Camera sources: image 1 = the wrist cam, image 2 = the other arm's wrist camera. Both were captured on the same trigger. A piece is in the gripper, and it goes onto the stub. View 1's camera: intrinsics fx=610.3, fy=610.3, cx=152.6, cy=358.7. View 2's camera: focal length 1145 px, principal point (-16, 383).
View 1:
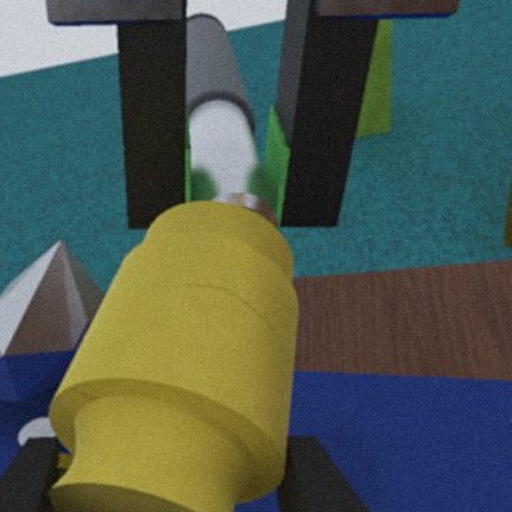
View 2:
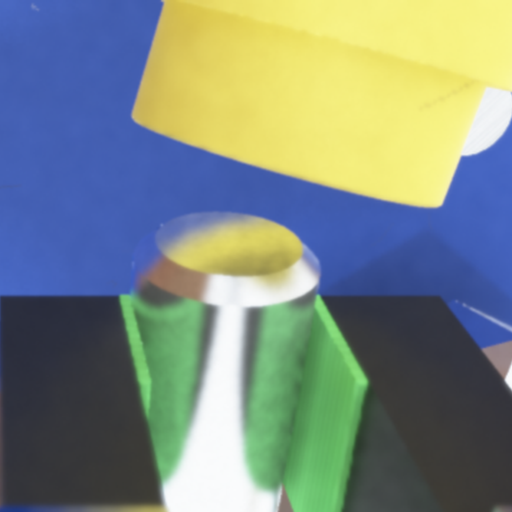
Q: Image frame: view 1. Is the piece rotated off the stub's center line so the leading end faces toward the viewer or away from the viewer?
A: Toward

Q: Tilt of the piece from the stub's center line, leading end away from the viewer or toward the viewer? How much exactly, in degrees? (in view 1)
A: Toward, 11°

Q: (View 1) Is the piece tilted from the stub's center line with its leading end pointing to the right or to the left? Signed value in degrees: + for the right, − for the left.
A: 17

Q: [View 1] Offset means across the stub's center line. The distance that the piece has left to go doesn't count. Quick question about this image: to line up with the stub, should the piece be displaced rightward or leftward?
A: It should be displaced rightward.

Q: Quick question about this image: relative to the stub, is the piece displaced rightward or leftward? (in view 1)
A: It's displaced leftward.
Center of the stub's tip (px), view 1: (235, 238)
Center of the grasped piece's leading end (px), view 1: (217, 261)
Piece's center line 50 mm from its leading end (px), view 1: (150, 491)
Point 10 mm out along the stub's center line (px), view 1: (239, 263)
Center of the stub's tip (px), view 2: (228, 242)
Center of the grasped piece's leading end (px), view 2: (282, 160)
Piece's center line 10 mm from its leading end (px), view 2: (318, 53)
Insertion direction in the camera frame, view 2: [0.00, 0.84, 0.55]
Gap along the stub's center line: 8.5 mm
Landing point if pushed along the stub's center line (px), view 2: (270, 241)
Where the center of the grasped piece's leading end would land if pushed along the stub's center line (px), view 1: (214, 240)

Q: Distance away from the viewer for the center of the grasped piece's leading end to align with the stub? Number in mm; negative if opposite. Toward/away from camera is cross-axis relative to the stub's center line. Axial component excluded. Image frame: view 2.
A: -1.4

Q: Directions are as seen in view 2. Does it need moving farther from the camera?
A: No.

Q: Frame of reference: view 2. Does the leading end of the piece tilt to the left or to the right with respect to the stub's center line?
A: Left

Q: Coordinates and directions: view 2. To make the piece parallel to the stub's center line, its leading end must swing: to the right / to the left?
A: Right
